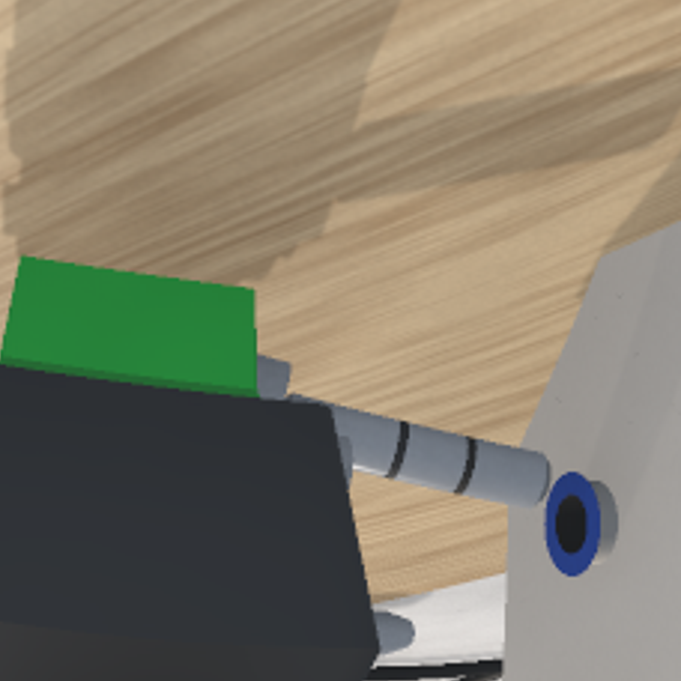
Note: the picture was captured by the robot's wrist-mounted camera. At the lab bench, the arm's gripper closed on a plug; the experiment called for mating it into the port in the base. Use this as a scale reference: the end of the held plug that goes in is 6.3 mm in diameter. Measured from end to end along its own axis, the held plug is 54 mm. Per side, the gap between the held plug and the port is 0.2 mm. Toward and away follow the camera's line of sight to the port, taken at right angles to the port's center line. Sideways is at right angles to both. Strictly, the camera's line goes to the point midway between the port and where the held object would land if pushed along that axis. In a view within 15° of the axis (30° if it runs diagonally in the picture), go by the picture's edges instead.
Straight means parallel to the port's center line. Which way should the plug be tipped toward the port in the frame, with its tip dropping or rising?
rising
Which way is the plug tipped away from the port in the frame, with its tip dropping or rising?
dropping
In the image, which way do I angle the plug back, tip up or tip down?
Tip up
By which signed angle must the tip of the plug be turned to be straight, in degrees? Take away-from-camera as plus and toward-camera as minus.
+9°
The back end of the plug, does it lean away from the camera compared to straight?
Yes
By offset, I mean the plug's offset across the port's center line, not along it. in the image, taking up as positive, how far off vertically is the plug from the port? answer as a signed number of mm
+4.8 mm
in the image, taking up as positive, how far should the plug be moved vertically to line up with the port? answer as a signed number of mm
-4.8 mm
